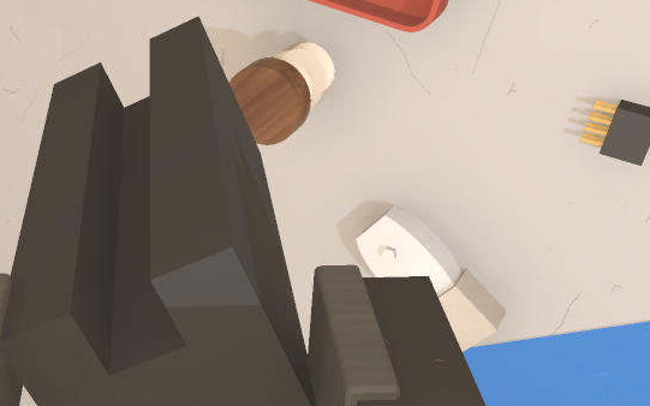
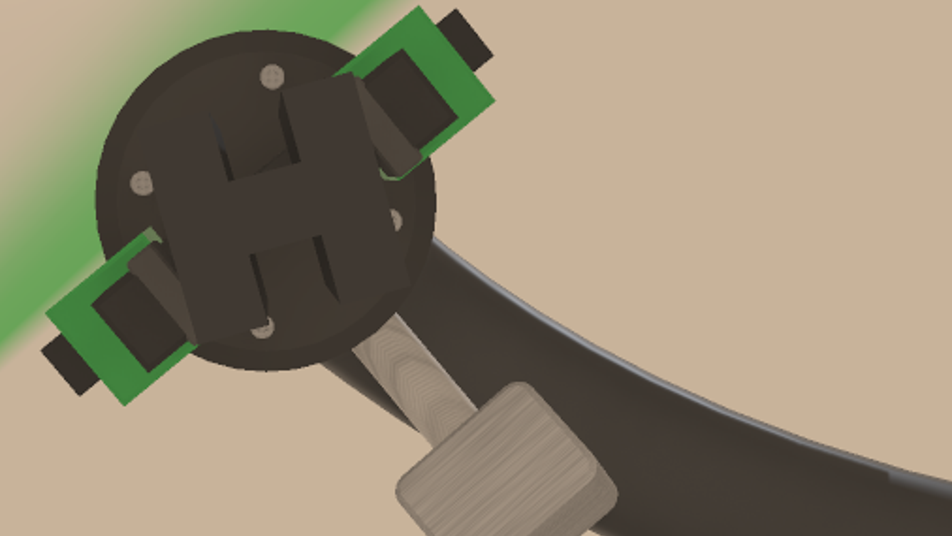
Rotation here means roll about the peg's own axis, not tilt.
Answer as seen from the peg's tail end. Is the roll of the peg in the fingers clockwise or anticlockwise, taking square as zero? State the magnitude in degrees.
24 degrees anticlockwise
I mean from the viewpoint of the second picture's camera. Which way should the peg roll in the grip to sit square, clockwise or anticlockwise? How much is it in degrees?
24 degrees anticlockwise
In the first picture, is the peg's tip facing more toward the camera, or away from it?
away
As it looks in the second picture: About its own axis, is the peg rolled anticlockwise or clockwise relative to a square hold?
clockwise
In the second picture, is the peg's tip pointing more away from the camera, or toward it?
toward
